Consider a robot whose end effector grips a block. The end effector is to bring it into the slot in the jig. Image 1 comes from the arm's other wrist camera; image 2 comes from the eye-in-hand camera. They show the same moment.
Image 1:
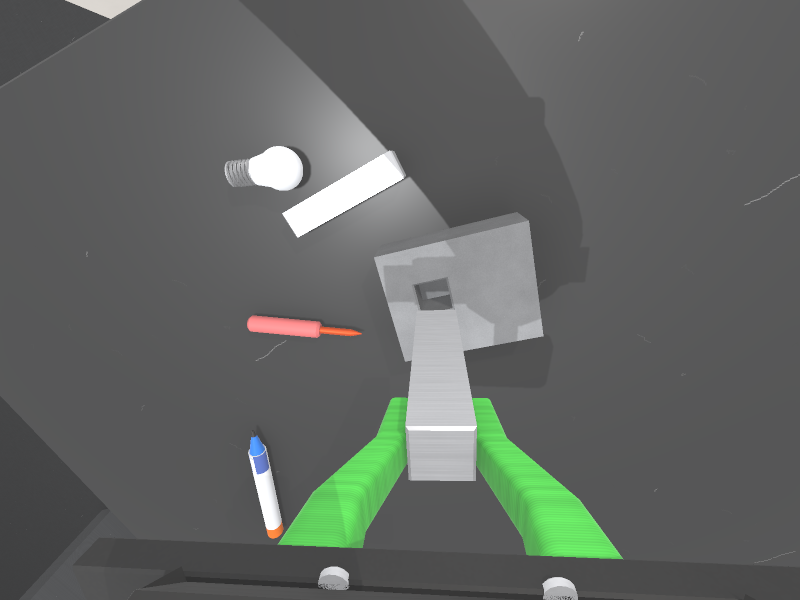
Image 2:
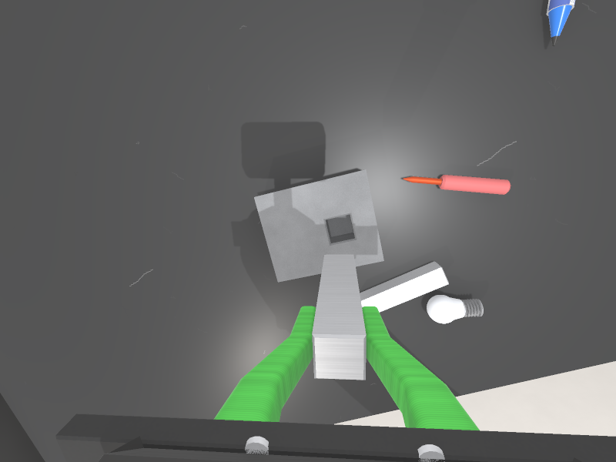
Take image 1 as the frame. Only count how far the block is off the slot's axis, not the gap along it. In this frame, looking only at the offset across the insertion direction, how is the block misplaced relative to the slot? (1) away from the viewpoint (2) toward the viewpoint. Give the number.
2
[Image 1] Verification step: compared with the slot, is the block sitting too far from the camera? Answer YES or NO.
NO
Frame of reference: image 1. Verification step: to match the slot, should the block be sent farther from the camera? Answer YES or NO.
YES
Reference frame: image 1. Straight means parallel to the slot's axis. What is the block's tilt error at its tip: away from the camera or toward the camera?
The tip is off by 3° away from the camera.
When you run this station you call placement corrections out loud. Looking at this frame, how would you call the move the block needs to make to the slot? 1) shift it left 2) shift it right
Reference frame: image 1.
1
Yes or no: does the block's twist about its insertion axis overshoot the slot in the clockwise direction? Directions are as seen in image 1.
Yes
